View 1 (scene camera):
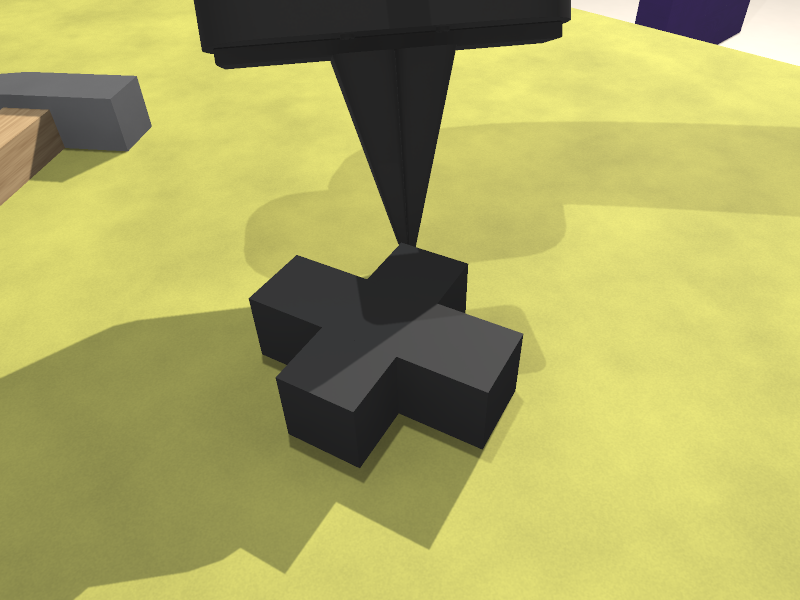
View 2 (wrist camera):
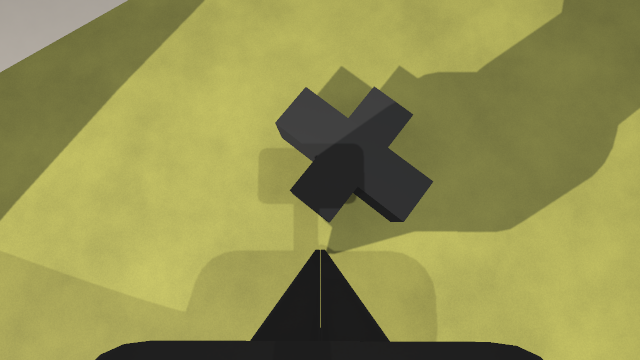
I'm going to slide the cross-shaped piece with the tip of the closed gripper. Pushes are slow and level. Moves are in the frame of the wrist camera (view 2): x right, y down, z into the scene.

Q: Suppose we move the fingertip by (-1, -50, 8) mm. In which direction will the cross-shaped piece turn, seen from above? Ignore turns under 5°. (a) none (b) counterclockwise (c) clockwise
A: c
